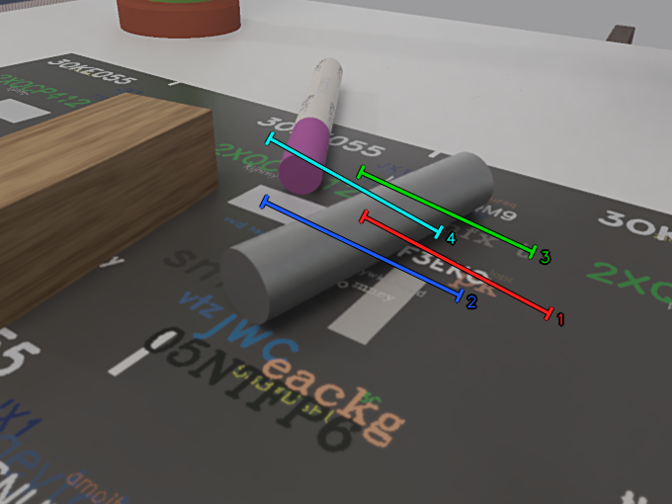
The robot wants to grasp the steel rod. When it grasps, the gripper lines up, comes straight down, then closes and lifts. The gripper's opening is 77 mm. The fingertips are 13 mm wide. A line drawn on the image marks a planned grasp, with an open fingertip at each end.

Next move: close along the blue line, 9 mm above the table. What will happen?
It's held firmly, and lifts cleanly.
